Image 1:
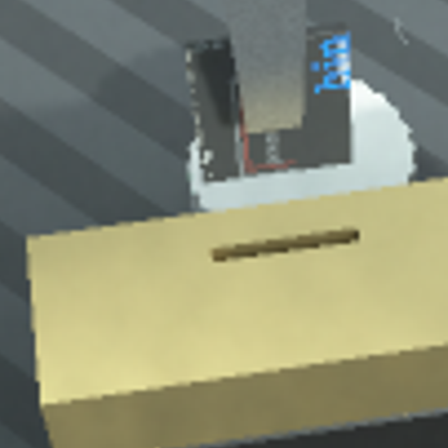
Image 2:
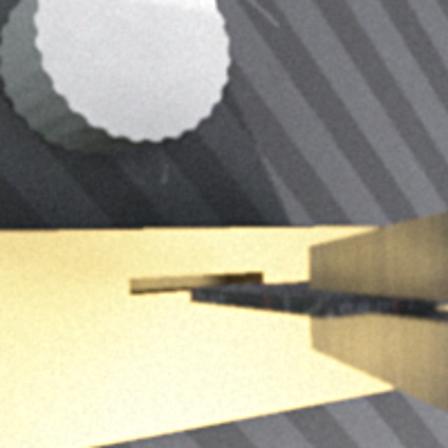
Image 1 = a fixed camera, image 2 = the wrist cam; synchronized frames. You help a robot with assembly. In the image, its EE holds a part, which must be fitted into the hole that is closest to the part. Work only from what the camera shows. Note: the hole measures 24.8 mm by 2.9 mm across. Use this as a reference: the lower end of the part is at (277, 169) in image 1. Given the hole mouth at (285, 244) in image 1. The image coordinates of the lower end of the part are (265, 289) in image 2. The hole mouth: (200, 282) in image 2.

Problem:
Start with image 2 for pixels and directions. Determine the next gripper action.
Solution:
It's lined up and straight, so push it straight in.
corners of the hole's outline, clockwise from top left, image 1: (210, 248), (357, 227), (360, 241), (212, 262)
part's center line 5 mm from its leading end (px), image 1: (275, 149)
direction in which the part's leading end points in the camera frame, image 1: [0.02, 0.60, 0.80]
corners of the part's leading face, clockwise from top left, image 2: (188, 287), (331, 278), (331, 291), (189, 303)
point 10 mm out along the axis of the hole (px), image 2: (229, 284)
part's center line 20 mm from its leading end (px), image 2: (348, 296)
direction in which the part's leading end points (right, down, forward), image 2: [-0.62, 0.03, 0.79]
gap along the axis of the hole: 21 mm
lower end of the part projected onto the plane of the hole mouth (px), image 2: (199, 284)
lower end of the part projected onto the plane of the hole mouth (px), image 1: (284, 246)
